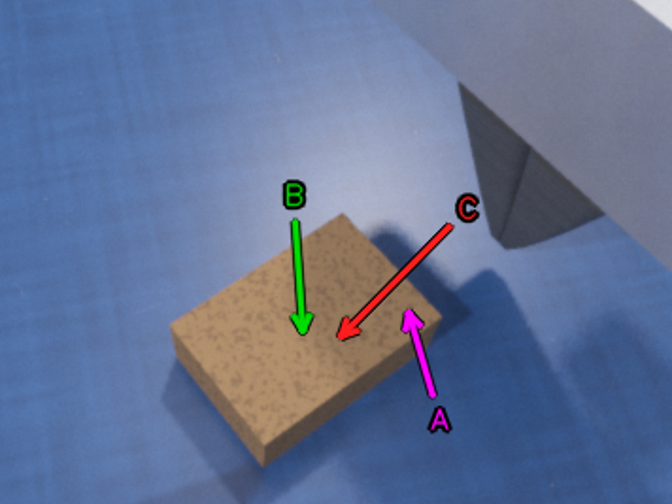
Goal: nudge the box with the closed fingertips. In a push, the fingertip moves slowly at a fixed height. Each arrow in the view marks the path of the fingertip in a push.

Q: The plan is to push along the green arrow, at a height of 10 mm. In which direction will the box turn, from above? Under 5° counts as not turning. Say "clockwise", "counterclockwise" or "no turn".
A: clockwise
